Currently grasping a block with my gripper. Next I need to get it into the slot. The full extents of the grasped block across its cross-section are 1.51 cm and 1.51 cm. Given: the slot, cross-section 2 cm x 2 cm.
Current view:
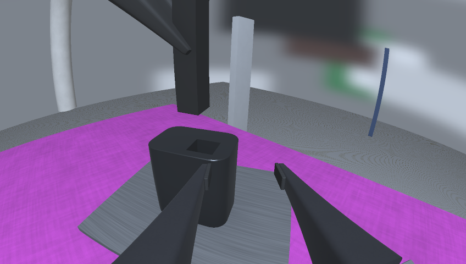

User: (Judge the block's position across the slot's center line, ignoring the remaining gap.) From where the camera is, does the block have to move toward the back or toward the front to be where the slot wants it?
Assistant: back

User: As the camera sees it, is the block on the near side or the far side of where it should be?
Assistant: the near side

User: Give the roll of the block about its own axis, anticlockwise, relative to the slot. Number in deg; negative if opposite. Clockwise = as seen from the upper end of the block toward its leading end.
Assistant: -6

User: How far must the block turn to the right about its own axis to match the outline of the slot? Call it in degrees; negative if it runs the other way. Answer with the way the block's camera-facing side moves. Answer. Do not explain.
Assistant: 6

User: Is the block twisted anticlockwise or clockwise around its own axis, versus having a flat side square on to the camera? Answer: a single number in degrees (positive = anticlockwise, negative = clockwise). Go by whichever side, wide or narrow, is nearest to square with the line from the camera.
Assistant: -32

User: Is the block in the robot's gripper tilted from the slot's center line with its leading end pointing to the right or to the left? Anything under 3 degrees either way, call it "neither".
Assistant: neither

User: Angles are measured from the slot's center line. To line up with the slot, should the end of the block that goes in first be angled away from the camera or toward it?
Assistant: toward

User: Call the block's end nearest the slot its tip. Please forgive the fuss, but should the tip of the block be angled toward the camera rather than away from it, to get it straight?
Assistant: Yes

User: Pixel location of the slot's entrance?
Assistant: (204, 146)

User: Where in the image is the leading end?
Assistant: (193, 109)

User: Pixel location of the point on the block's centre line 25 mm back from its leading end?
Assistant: (192, 70)

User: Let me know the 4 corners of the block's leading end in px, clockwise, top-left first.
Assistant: (177, 112), (190, 103), (209, 106), (198, 115)

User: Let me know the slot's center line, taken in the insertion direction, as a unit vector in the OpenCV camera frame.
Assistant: [-0.05, 0.92, 0.39]

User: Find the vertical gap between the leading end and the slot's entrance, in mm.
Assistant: 32

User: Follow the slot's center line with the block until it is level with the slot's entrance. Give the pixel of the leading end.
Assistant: (195, 153)

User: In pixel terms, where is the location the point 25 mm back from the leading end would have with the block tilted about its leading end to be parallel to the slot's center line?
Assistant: (193, 69)
